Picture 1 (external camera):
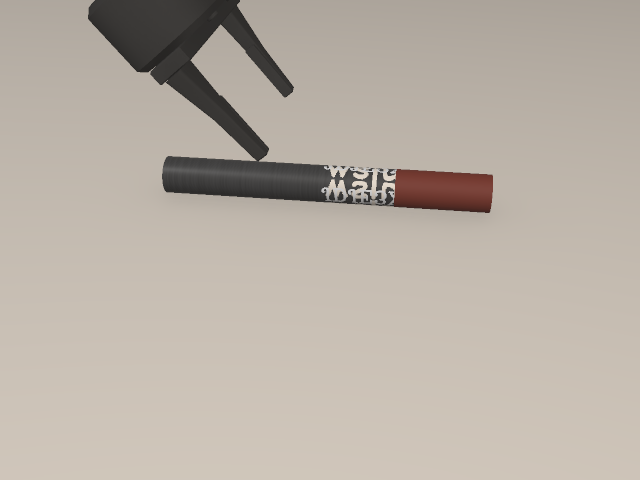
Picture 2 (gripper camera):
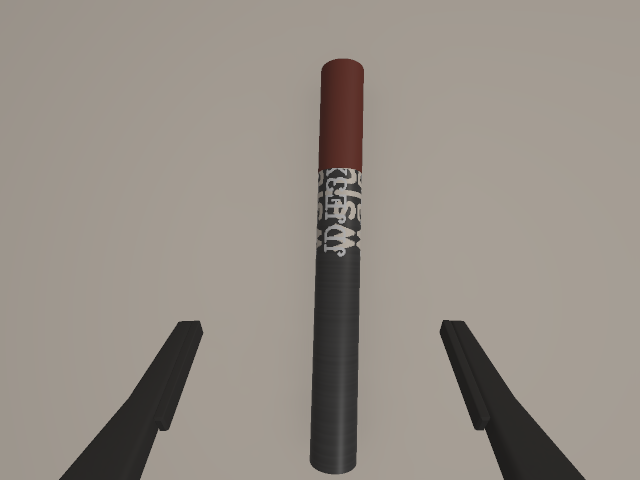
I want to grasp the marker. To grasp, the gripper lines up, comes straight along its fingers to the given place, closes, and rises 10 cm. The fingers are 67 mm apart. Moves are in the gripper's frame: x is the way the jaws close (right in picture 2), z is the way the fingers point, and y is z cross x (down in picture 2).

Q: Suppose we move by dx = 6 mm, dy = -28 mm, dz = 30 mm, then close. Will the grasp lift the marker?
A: No.
